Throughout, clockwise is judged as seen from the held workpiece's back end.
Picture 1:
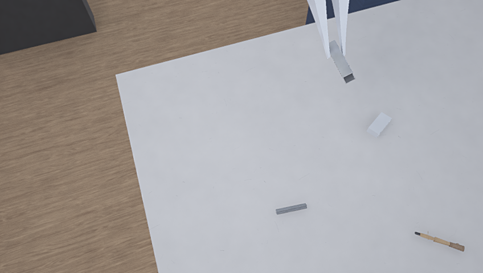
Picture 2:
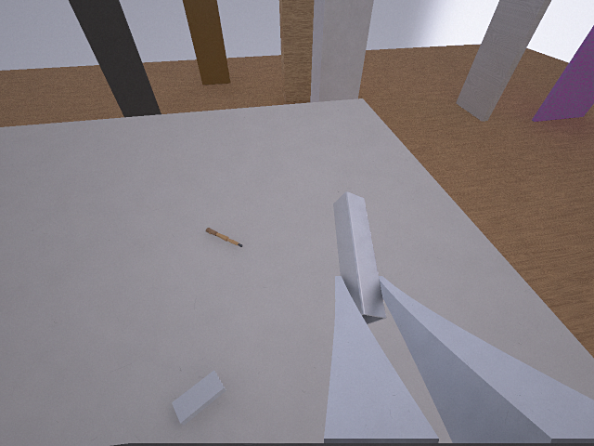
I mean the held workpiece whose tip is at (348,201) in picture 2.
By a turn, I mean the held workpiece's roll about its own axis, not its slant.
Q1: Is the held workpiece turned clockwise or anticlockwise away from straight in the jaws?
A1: clockwise

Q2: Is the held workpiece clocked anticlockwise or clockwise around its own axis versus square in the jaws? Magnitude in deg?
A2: 28° clockwise
